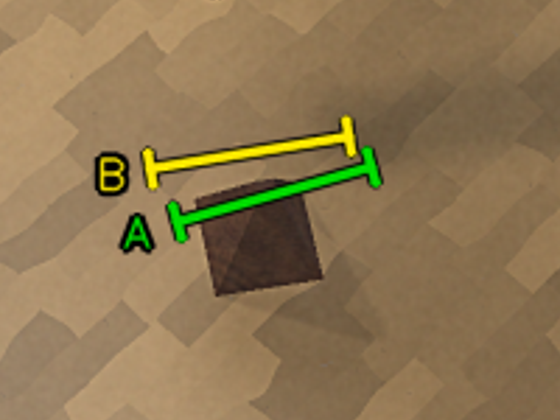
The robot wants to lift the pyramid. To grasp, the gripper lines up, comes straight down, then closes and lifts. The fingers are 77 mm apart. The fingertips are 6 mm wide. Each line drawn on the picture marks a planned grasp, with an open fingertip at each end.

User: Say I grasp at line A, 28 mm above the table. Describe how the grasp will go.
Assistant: It's held firmly, and lifts cleanly.
